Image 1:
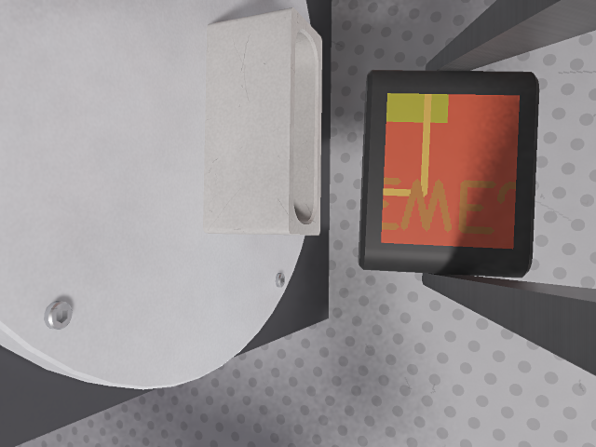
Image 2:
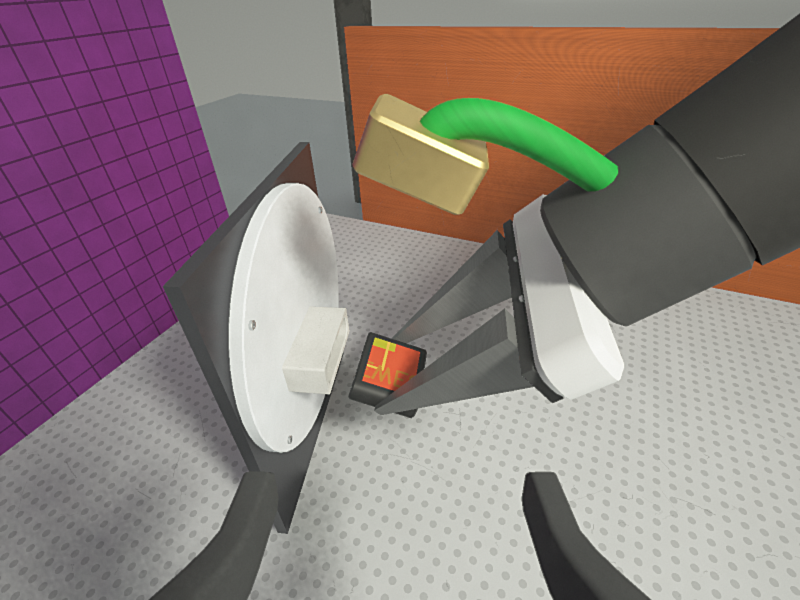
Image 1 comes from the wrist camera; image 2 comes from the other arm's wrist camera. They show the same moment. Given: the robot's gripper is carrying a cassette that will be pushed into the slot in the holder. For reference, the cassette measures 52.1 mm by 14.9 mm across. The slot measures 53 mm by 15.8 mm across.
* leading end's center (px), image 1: (362, 170)
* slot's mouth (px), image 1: (306, 127)
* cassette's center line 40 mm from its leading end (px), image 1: (520, 175)
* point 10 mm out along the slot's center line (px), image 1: (340, 124)
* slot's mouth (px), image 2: (338, 348)
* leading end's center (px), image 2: (358, 362)
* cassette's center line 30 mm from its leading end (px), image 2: (403, 377)
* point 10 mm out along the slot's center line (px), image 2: (352, 349)
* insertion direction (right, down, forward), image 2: [-0.99, -0.04, 0.11]
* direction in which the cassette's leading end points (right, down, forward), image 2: [-0.95, -0.31, -0.06]
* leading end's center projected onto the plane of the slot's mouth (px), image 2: (333, 361)
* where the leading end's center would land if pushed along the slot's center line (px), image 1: (304, 173)
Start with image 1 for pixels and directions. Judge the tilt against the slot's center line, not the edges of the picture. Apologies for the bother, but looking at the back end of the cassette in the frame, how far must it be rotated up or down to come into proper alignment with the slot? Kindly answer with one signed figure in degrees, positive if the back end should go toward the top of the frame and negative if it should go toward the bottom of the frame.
+5.5°
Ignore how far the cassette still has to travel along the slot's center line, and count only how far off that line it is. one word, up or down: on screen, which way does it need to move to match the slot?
up
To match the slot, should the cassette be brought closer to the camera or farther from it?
Farther
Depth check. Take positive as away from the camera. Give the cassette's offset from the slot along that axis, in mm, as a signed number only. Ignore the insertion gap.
-4
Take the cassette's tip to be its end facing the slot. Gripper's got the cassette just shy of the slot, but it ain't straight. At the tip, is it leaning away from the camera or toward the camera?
Toward
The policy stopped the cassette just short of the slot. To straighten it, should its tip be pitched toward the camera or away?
Its tip should be pitched away from the camera.
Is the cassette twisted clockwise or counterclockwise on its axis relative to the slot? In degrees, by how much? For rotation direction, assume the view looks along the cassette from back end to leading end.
counterclockwise, 1.2 deg
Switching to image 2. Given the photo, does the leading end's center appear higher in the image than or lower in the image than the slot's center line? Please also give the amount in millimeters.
lower, 8 mm
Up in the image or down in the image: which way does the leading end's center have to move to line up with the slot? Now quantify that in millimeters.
up, 8 mm
